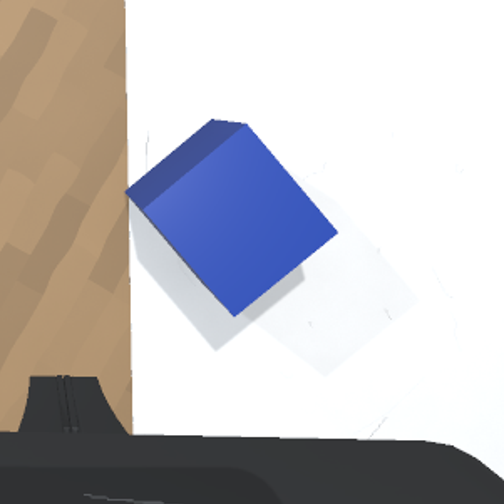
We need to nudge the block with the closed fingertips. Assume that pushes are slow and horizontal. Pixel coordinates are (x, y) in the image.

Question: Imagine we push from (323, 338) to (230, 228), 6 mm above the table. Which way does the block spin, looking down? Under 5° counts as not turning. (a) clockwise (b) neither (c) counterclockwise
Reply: b
